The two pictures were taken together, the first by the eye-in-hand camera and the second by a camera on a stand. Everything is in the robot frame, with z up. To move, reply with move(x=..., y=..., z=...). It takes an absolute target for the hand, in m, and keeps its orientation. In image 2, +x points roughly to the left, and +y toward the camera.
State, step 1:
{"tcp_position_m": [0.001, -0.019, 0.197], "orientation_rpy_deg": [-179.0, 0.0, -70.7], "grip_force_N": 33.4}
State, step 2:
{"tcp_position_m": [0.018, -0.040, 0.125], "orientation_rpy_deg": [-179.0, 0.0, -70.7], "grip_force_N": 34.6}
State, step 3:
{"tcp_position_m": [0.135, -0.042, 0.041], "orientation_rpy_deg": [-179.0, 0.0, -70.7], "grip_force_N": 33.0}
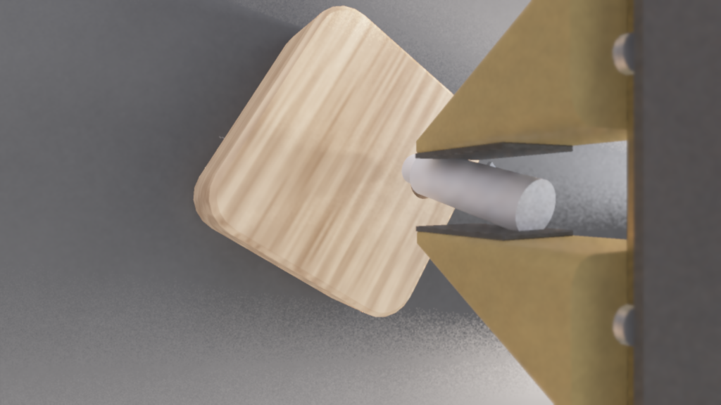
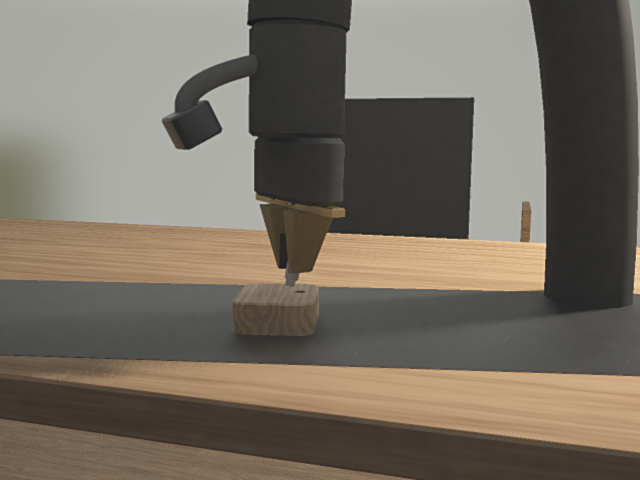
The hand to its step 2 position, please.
move(x=0.018, y=-0.040, z=0.125)
